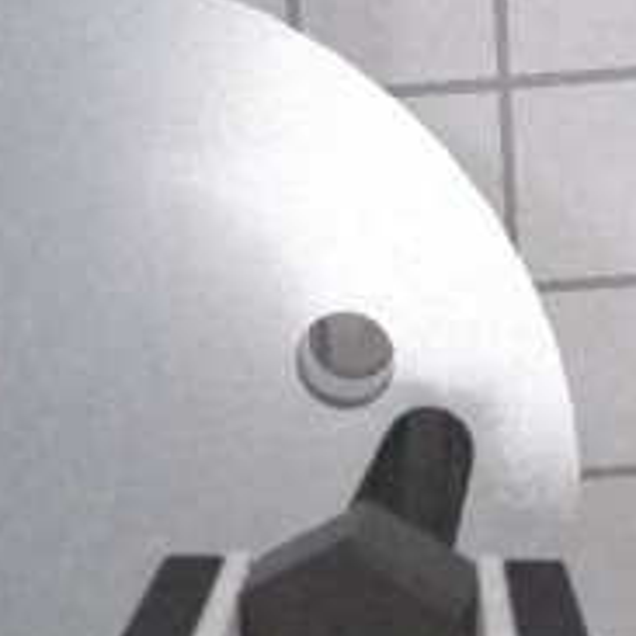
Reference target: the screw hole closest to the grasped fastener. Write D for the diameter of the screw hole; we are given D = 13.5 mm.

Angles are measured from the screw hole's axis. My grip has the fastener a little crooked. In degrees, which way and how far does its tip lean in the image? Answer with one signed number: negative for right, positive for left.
-5.7°
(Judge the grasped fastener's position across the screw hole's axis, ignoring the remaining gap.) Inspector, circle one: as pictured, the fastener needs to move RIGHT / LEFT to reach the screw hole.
Left
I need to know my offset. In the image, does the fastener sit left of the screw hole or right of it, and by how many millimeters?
Right of it, 11 mm
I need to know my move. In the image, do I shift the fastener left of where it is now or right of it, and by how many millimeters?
Left of it, 11 mm
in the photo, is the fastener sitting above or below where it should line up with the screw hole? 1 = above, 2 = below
2
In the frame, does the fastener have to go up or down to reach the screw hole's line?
It has to go up in the frame.
